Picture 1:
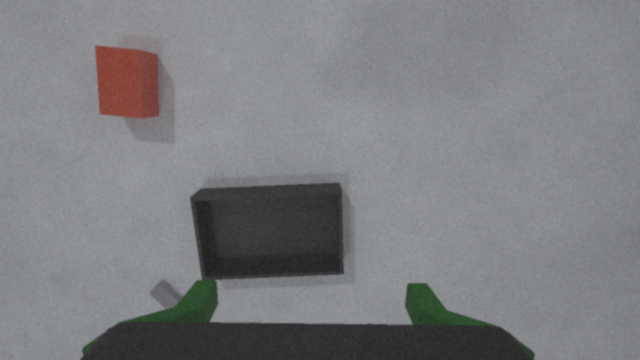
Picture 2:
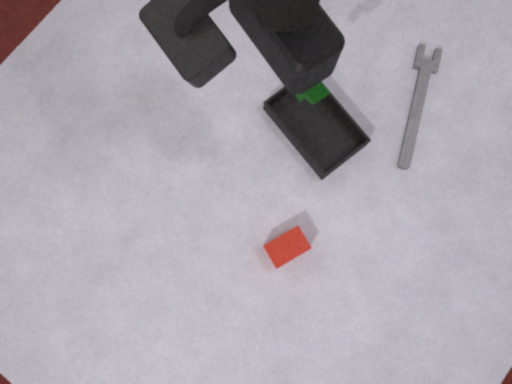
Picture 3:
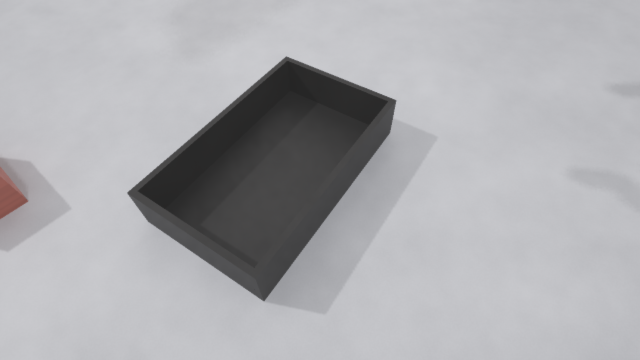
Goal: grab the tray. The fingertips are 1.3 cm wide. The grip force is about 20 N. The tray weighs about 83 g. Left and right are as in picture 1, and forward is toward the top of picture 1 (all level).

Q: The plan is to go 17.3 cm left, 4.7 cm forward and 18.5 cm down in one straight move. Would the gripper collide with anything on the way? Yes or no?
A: No
